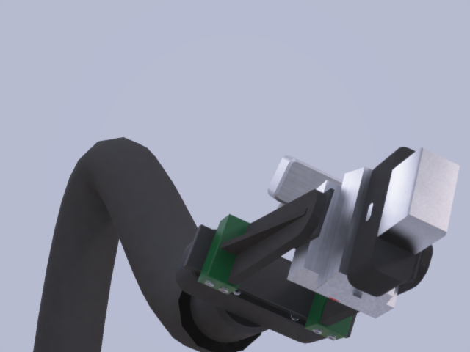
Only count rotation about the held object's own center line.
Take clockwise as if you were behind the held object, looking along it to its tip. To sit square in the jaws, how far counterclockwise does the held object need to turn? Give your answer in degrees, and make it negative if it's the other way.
0.4
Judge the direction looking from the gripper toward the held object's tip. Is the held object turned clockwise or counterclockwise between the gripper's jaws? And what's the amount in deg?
Clockwise, 0.4 degrees
